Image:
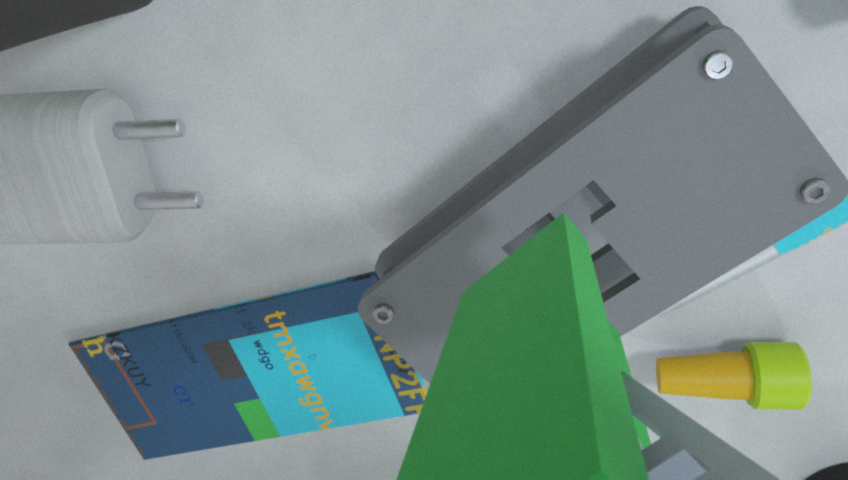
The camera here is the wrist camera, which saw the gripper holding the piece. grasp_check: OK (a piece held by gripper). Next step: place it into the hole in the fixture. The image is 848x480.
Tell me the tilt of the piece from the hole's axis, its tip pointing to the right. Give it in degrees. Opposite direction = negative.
-1

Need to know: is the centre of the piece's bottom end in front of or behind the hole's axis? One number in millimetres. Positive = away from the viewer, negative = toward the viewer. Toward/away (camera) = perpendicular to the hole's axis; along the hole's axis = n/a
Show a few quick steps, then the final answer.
Tip at (553, 302), hole at (582, 255)
Gap along the axis ≈ 24.7 mm
Pushed straight in, it lands at (552, 236)
Its miss has a component of 20.3 px toward the viewer
Scale that way ≈ 4.33 px/mm
Offset = 20.3 / 4.33 = 4.7 mm
Final answer: -4.7

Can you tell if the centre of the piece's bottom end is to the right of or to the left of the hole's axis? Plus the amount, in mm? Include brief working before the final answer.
Tip at (553, 302), hole at (582, 255)
Gap along the axis ≈ 24.7 mm
Pushed straight in, it lands at (552, 236)
Its miss has a component of 29.1 px to the left
Scale that way ≈ 5.0 px/mm
Offset = 29.1 / 5.0 = 5.8 mm
Final answer: Left, 5.8 mm

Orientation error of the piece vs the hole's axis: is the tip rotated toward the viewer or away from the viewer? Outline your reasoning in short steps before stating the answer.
If it were straight, the piece would be seen about 32° from end-on
It's seen about 18° from end-on
Its rear end leans 32 - 18 = 14° toward the viewer, so its tip points away from the viewer
Final answer: Away
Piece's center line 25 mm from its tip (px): (556, 359)
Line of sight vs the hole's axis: 29°
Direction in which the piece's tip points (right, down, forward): [0.16, -0.23, 0.96]
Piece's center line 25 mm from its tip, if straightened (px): (556, 396)
